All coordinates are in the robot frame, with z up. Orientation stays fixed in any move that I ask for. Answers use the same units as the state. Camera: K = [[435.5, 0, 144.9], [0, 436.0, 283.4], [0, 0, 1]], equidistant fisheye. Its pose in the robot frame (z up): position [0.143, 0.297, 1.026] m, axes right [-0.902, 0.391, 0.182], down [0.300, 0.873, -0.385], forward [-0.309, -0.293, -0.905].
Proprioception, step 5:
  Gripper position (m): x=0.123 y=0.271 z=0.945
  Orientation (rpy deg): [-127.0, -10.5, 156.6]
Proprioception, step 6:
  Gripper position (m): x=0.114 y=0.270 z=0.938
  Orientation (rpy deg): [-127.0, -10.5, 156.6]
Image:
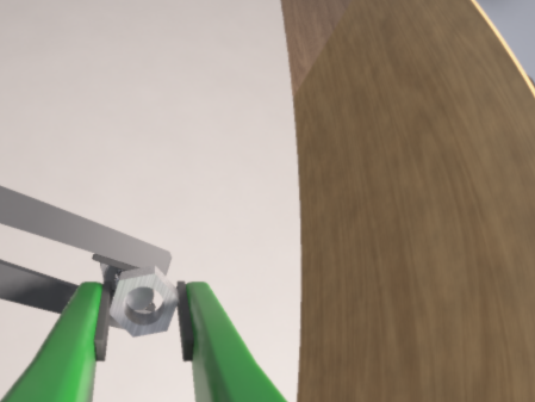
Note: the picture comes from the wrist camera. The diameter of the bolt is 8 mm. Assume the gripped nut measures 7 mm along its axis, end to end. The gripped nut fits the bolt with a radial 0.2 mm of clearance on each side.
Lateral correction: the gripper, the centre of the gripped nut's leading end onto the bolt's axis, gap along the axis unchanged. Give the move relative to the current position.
x=0.001 y=0.000 z=0.000
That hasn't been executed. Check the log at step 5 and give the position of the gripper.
x=0.123 y=0.271 z=0.945
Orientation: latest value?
[-127.0, -10.5, 156.6]
